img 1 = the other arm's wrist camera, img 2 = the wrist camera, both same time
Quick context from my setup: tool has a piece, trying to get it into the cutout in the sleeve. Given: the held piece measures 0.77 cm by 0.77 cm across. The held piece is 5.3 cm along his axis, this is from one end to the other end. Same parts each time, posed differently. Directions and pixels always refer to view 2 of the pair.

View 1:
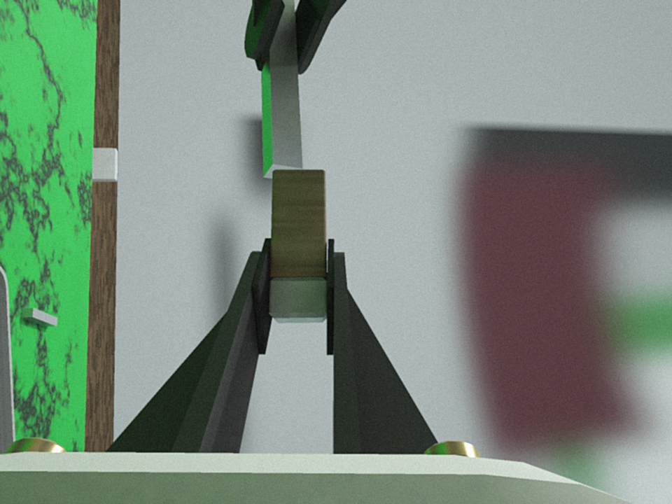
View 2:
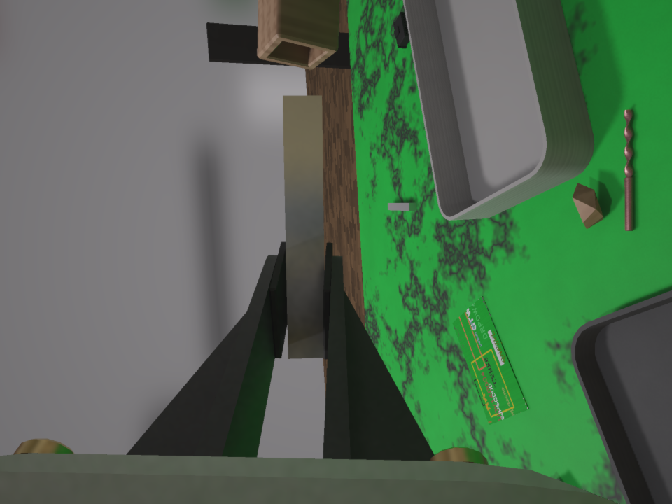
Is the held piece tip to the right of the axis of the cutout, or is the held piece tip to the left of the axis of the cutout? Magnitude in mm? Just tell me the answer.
Right, 1.4 mm
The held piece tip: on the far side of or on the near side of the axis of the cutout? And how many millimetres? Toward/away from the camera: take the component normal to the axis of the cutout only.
Far side, 9.2 mm
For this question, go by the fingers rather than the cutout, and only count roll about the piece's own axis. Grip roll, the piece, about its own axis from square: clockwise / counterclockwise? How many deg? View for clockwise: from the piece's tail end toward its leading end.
Clockwise, 4°

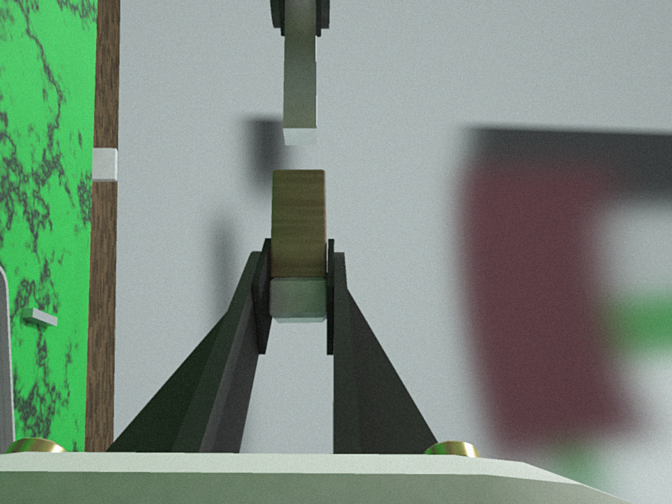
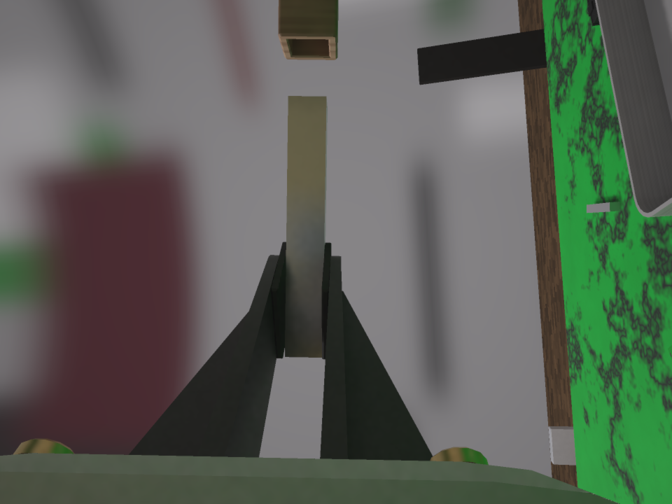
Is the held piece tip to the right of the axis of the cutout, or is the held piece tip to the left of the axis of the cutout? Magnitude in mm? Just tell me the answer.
0.0 mm
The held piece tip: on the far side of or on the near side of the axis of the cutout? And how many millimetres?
0.0 mm
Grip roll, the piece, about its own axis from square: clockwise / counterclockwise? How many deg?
0°

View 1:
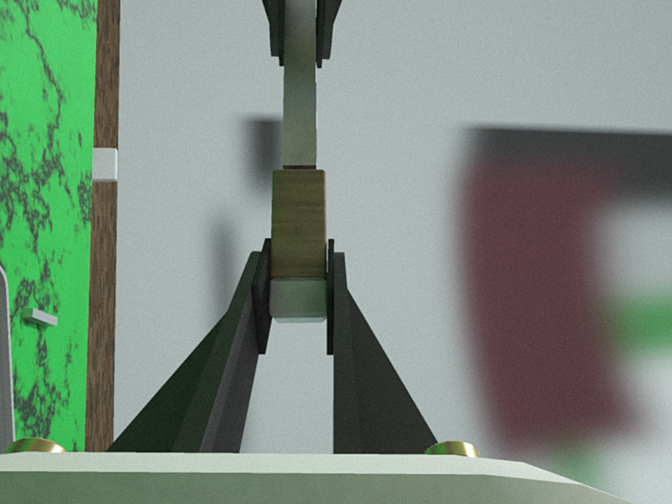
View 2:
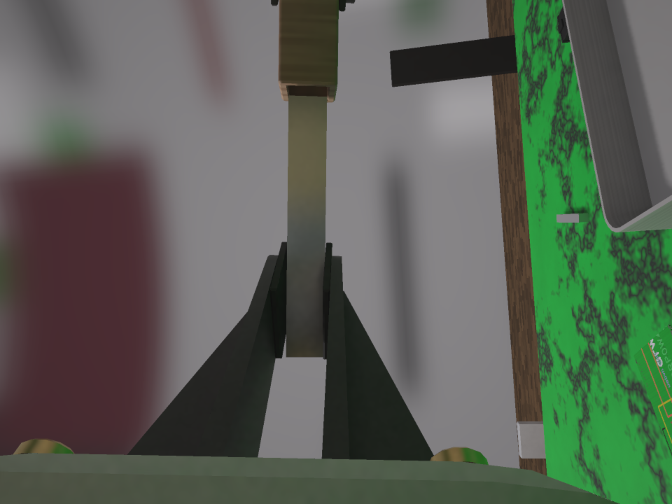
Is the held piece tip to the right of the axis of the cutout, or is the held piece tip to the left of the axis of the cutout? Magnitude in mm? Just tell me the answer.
0.0 mm
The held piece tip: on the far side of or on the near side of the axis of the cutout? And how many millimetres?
0.0 mm
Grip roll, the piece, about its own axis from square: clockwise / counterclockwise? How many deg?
Clockwise, 4°
